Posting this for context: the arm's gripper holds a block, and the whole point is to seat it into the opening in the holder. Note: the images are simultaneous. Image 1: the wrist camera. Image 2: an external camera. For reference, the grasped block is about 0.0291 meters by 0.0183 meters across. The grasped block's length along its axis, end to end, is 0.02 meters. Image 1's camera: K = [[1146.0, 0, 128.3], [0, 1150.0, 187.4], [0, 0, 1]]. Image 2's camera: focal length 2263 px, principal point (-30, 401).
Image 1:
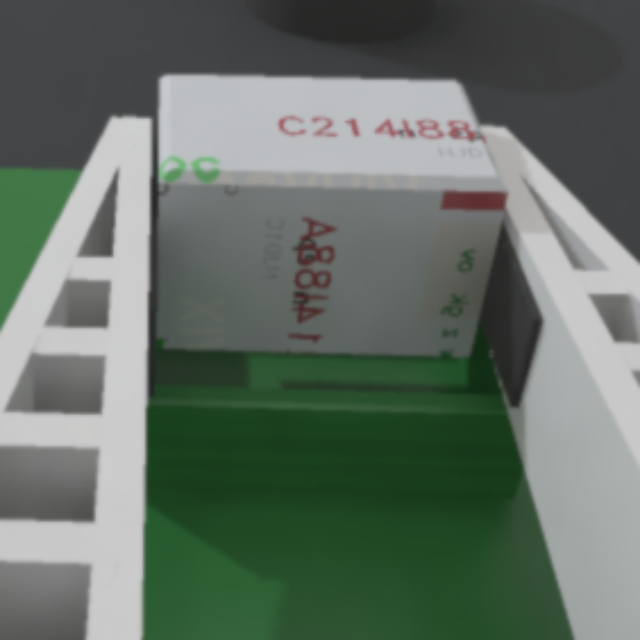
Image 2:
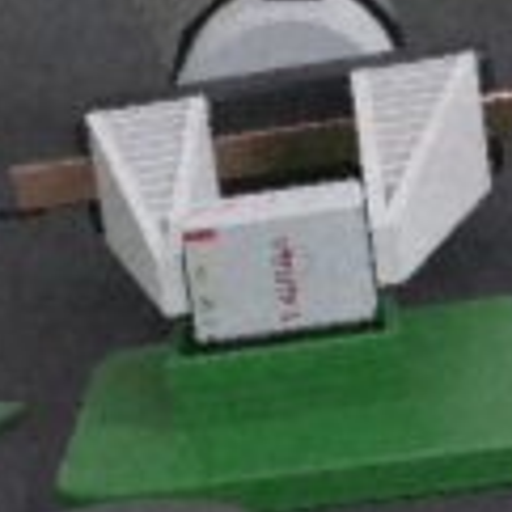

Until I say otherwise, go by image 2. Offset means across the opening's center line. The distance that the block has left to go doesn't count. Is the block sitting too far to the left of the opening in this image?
No
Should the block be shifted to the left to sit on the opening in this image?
Yes
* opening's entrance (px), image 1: (314, 309)
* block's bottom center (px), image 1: (300, 296)
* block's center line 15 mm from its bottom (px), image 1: (316, 169)
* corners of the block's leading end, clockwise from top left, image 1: (163, 243), (423, 250), (456, 357), (163, 349)
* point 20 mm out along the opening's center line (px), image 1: (337, 138)
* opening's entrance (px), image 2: (281, 327)
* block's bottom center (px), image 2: (288, 319)
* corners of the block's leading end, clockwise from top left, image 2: (208, 318), (370, 296), (372, 320), (204, 343)
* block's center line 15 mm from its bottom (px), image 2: (275, 232)
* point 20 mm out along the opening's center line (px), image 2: (263, 210)
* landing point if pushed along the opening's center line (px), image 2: (289, 326)
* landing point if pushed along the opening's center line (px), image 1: (299, 306)
